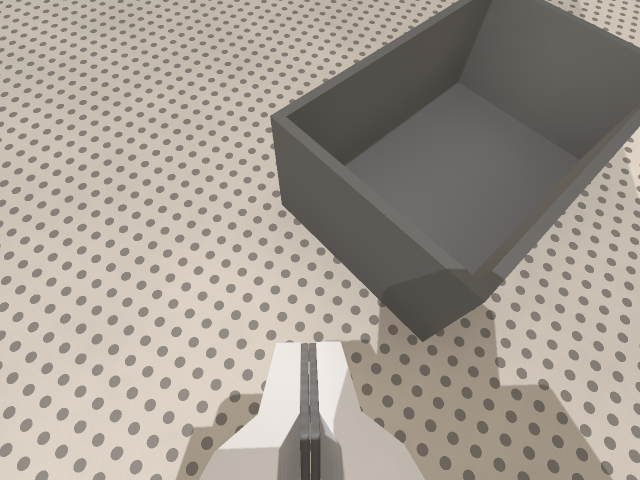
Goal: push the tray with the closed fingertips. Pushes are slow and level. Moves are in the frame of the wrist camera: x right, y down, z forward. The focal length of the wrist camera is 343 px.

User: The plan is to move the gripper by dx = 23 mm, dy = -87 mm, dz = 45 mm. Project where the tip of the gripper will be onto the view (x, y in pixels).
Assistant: (367, 120)

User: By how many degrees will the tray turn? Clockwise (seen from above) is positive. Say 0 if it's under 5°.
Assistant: 22
